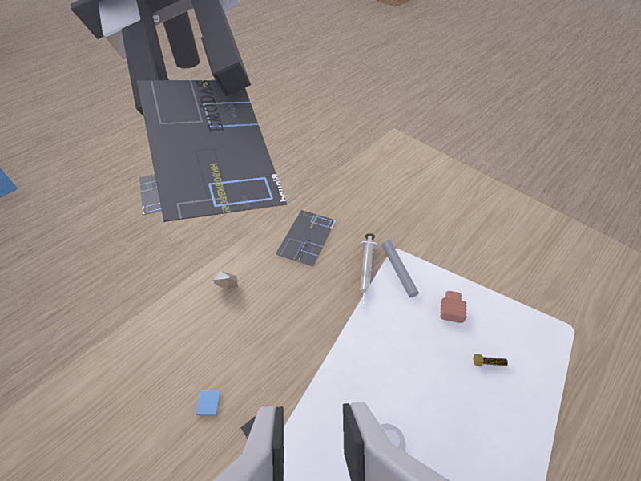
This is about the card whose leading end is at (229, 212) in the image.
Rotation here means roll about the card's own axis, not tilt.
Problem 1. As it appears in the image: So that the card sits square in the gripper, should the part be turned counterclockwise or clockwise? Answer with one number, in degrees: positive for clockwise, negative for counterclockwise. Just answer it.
-28
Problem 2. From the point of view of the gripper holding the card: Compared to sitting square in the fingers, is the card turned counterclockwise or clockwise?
counterclockwise
